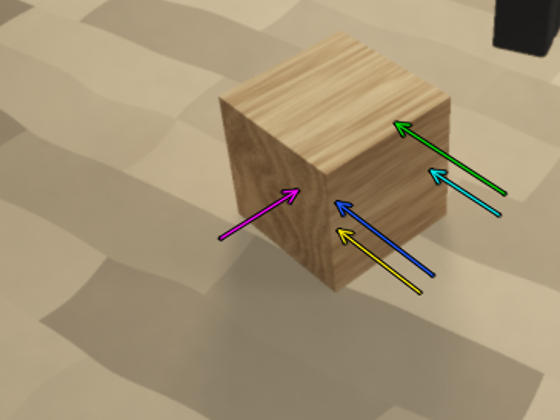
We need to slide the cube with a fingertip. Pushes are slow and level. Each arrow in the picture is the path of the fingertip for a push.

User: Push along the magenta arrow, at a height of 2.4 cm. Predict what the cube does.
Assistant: It slides along with almost no turn.
